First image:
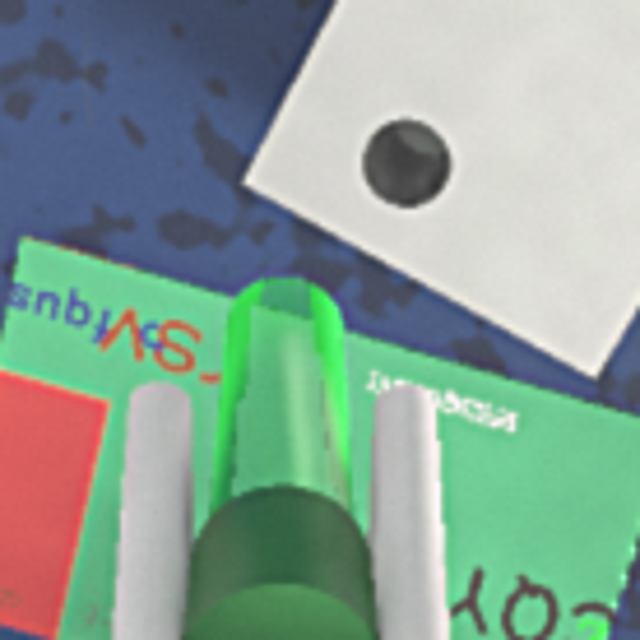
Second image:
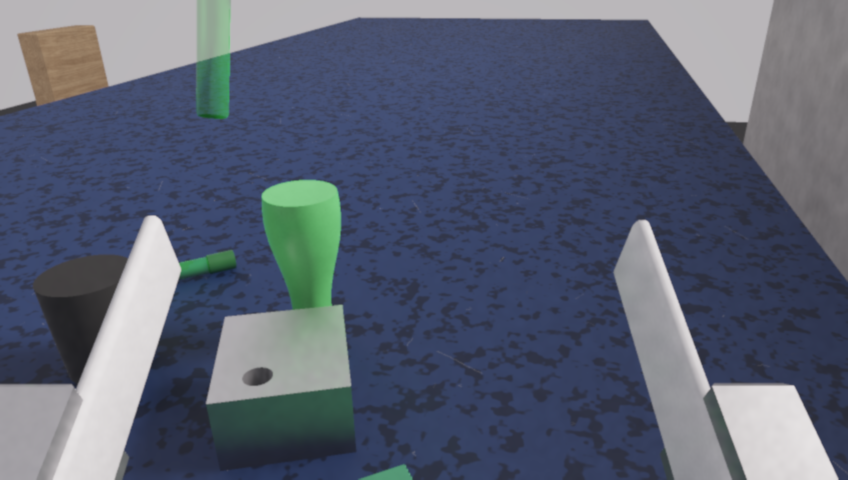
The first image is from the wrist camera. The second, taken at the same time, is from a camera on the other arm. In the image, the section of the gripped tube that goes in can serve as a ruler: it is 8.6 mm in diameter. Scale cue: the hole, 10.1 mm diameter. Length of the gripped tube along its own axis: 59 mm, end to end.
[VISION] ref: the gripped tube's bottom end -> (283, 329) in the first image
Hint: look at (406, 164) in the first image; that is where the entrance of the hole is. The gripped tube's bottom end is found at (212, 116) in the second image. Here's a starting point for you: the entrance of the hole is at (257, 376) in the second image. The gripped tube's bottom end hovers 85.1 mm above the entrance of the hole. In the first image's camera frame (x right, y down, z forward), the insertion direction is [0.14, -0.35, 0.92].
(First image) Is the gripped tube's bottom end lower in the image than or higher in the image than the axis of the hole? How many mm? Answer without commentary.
7.7 mm higher
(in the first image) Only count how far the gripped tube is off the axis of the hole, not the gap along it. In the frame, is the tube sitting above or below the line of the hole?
Above
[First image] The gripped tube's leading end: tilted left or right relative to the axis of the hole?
Left
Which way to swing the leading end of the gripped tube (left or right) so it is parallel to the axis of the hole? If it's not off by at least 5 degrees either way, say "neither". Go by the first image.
Right
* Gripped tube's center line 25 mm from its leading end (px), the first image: (282, 444)
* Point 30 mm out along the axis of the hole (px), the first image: (367, 235)
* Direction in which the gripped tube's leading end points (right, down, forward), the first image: [-0.03, -0.35, 0.94]
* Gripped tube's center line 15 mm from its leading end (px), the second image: (213, 61)
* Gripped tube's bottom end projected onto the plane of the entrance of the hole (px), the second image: (252, 363)
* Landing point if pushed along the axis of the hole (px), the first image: (421, 94)
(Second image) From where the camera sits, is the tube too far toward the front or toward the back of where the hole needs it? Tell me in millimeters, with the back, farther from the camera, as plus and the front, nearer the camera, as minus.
+7.8 mm
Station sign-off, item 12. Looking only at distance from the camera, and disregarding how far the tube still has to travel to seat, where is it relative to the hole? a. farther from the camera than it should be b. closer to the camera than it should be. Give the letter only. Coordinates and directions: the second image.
a
